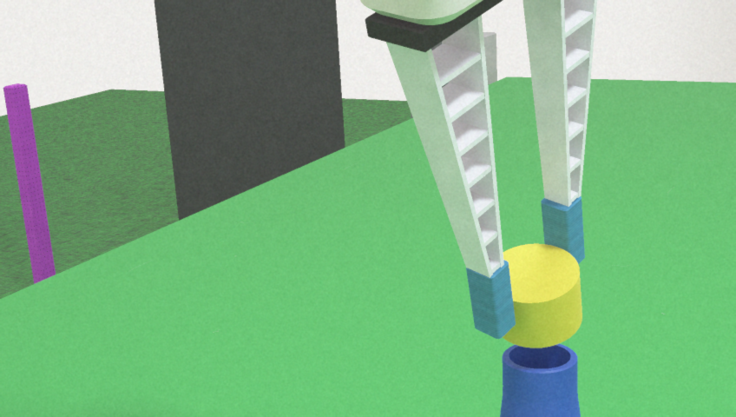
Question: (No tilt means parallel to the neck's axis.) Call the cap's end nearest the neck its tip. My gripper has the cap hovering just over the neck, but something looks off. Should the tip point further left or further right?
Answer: Further left.
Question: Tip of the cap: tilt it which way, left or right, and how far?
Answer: 4° to the left
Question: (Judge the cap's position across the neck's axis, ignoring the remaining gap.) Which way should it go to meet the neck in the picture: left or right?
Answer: Right
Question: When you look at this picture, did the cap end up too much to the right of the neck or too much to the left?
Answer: left
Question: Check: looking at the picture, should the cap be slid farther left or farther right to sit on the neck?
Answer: Farther right
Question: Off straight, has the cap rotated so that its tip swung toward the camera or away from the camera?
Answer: Away from the camera
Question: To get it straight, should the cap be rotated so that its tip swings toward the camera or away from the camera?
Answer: Toward the camera
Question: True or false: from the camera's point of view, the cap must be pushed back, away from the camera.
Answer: True
